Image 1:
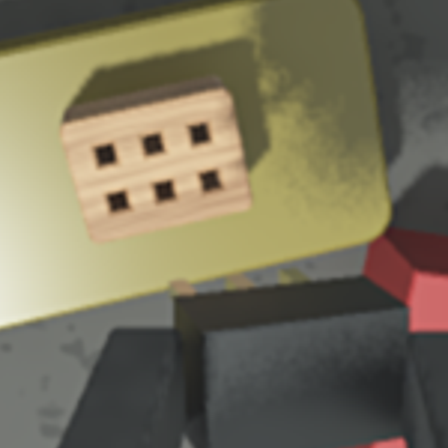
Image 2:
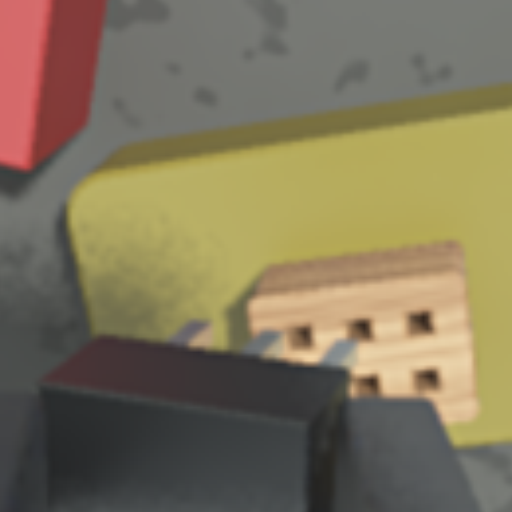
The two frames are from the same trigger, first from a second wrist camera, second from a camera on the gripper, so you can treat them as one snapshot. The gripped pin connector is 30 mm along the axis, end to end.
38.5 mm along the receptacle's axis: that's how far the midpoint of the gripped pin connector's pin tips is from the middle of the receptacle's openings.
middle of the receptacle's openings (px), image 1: [159, 168]
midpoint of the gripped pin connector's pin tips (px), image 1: [233, 309]
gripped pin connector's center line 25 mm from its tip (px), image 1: [296, 375]
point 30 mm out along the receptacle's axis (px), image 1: [169, 213]
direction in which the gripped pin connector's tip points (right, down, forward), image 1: [-0.35, -0.38, 0.86]
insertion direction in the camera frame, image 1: [-0.17, -0.41, 0.90]
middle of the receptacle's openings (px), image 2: [362, 361]
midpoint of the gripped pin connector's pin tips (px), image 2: [272, 376]
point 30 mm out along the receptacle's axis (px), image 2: [346, 451]
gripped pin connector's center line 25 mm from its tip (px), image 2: [187, 471]
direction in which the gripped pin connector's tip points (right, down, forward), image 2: [0.35, -0.40, 0.84]
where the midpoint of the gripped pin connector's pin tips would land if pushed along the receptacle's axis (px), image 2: [307, 272]
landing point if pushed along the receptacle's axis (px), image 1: [208, 234]
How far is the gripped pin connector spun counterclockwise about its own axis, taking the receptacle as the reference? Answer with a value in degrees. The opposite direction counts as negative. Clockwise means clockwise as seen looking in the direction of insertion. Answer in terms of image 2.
-11
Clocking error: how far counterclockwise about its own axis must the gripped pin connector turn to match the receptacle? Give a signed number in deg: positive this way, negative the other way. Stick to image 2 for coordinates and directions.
11
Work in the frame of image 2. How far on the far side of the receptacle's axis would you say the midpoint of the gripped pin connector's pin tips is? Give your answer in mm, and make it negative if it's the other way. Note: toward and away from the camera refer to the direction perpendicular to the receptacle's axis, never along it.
-10.1
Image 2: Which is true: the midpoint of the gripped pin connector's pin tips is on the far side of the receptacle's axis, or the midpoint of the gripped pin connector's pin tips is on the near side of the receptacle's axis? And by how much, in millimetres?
near side, 10.1 mm
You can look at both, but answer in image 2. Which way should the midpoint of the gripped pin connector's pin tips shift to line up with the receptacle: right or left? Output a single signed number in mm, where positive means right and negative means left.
9.9
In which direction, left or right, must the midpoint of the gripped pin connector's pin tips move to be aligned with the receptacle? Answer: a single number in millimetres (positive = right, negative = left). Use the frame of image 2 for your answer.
9.9
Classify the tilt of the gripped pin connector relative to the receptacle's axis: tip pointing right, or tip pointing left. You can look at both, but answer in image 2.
right
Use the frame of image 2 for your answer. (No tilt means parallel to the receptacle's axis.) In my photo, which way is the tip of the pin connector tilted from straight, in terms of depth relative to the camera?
Toward the camera
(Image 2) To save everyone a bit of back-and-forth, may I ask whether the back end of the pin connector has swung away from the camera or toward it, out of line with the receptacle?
Away
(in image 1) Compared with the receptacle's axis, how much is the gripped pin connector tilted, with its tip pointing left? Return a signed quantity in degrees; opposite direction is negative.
11
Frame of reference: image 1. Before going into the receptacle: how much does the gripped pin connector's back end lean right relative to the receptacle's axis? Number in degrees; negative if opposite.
11
